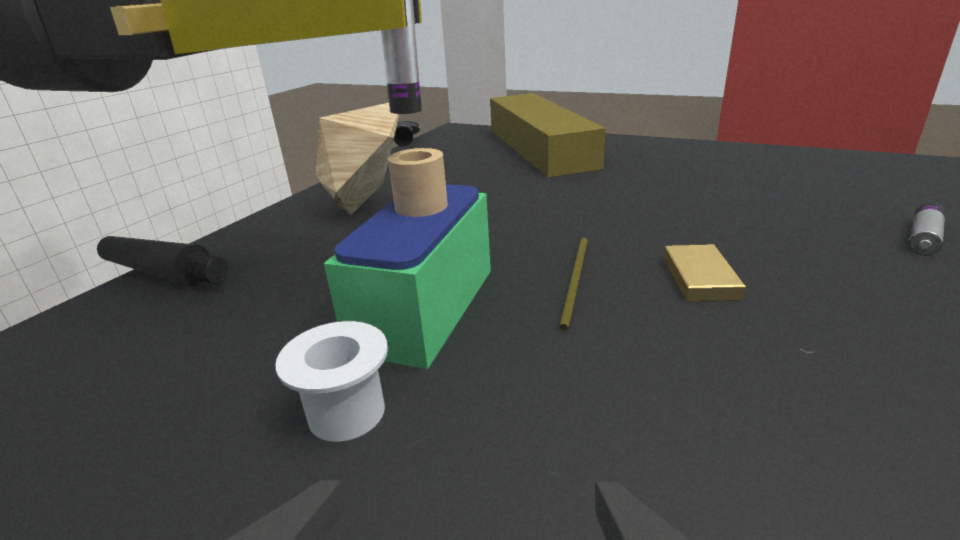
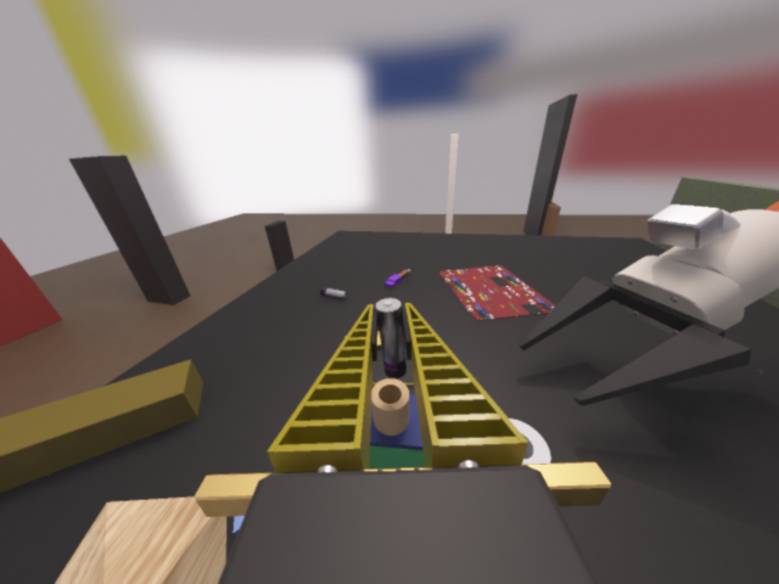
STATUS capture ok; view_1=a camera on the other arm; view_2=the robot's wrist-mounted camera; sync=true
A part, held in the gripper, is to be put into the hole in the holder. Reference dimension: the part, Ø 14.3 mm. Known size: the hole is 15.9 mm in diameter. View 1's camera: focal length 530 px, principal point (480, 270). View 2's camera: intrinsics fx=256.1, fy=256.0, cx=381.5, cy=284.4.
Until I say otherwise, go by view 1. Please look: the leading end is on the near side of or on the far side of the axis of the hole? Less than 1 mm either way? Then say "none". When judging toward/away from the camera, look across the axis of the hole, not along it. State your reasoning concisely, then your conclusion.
View 1: leading end at (405, 111), hole at (415, 156)
View 2: leading end at (395, 370), hole at (390, 393)
Let g be the gap along the axis, d the offset away from view 1's camera, and s the offset to the right in view 1
s ≈ -1.8 mm
In view 1 it looks 19.7 mm out along the axis: 0.96 g + 0.28 d = 19.7
In view 2 it looks 4.4 mm across the axis (right is positive): -0.95 d - 0.32 s = 4.4
Solving: g = 21.7 mm, d = -4.0 mm
So: near side

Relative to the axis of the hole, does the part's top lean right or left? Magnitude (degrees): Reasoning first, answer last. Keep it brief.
Leading end at (405, 111)
30 mm back along its center line: (398, 38)
If it were straight, that would be at (396, 39)
The difference has a component of 2.1 px right
At about 2.38 px/mm, that's 2.1 / 2.38 = 0.9 mm
Its top leans asin(0.9 / 30) = 2° that way, so its leading end points left
So: right, 2 degrees
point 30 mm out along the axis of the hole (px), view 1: (407, 90)
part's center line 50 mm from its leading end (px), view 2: (388, 304)
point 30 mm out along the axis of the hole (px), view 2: (388, 360)
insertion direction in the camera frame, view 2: [0.06, 0.89, 0.46]
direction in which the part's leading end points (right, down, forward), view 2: [0.11, 0.89, 0.45]
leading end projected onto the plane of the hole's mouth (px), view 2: (396, 393)
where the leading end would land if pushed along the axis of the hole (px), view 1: (411, 158)

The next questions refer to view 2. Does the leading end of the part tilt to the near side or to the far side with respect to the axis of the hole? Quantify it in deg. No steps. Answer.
near side, 1 degree

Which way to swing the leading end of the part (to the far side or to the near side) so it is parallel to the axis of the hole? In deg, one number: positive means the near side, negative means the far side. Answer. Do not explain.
-1

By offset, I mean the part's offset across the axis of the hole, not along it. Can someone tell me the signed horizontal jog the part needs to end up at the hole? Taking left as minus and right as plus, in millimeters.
-4.4 mm
